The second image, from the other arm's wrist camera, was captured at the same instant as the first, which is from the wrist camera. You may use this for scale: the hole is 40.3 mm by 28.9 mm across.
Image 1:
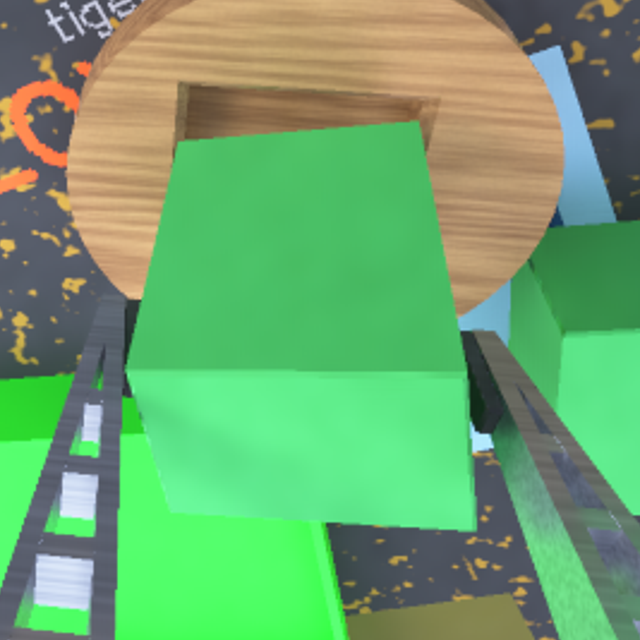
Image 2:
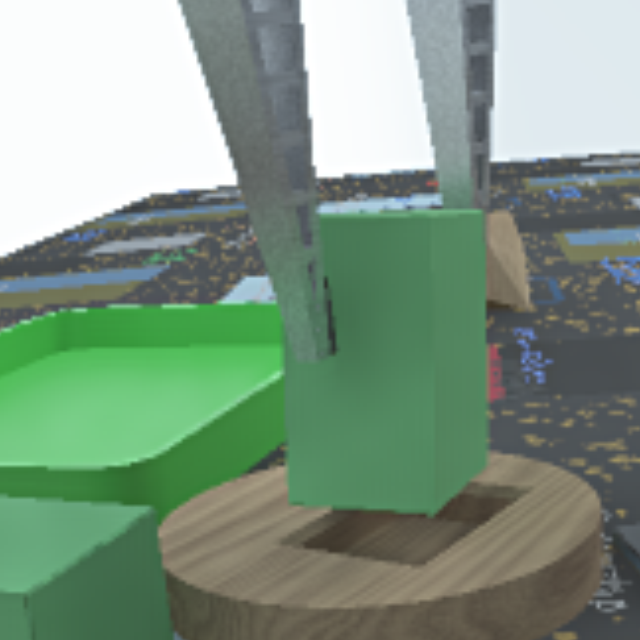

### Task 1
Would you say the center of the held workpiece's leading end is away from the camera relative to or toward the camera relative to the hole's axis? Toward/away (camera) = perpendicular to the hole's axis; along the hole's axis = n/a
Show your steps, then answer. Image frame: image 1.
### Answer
Image 1: leading end at (303, 196), hole at (294, 165)
Image 2: leading end at (393, 486), hole at (408, 515)
Let g be the gap along the axis, d the offset away from image 1's camera, and s the offset to the right in image 1
s ≈ 0.8 mm
In image 1 it looks 5.6 mm out along the axis: 0.6 g + 0.8 d = 5.6
In image 2 it looks 6.0 mm out along the axis: 0.94 g + 0.11 d - 0.32 s = 6.0
Solving: g = 6.4 mm, d = 2.2 mm
=> away
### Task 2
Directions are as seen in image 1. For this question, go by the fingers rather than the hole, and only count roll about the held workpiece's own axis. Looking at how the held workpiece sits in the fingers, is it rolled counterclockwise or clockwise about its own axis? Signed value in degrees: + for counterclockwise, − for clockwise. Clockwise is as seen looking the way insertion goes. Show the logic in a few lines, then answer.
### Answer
Across its leading end, its midline runs from (196, 202) to (420, 189)
Square in the fingers, that would run from (195, 176) to (417, 217)
So it's rolled about 18° counterclockwise
=> 18
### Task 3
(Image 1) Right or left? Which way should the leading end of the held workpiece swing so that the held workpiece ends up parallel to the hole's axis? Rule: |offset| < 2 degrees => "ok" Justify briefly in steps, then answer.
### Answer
Leading end at (303, 196)
50 mm back along its center line: (301, 433)
If it were straight, that would be at (343, 441)
The difference has a component of 40.4 px left
At about 8.05 px/mm, that's 40.4 / 8.05 = 5.0 mm
Its tail end leans asin(5.0 / 50) = 6° that way, so its leading end points right
=> left
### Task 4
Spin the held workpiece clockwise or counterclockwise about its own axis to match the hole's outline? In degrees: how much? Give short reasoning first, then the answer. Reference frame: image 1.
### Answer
Across its leading end, its midline runs from (196, 202) to (420, 189)
Matched to the hole, that would run from (194, 180) to (418, 212)
So it's rolled about 15° counterclockwise
=> 15 degrees clockwise
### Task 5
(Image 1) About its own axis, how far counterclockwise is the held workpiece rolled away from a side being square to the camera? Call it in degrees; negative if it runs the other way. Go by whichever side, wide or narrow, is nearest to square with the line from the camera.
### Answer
8
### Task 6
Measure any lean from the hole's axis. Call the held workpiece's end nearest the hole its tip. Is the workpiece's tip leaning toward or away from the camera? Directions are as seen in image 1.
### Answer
It's leaning away from the camera.
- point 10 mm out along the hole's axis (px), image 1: (299, 200)
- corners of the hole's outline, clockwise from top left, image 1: (188, 90), (426, 106), (393, 235), (178, 217)
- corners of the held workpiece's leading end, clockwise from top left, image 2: (292, 505), (360, 462), (484, 468), (433, 515)
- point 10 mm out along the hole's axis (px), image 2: (404, 467)
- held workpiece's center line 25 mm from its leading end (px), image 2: (391, 359)
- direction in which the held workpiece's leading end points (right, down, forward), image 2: [0.04, 0.99, 0.12]
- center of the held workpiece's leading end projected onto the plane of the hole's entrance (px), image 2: (396, 516)
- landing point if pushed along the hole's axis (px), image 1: (300, 174)
